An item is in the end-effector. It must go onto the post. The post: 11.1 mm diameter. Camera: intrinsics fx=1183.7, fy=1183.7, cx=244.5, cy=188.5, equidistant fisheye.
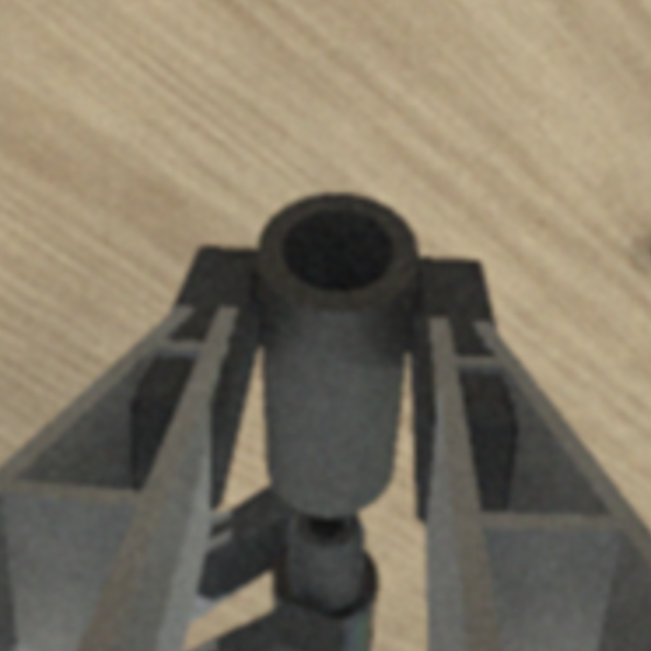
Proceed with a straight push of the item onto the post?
Yes. It's lined up and straight, so push it straight on.
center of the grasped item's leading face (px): (330, 462)
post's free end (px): (327, 521)
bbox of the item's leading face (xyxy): [265, 409, 394, 518]
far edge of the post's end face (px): (328, 494)
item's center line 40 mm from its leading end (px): (337, 251)
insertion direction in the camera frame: [0.04, 0.71, 0.70]
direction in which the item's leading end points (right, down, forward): [0.04, 0.71, 0.70]
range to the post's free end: 16.6 cm
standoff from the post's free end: 15.4 mm
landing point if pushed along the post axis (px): (327, 521)
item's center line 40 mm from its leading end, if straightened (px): (337, 251)
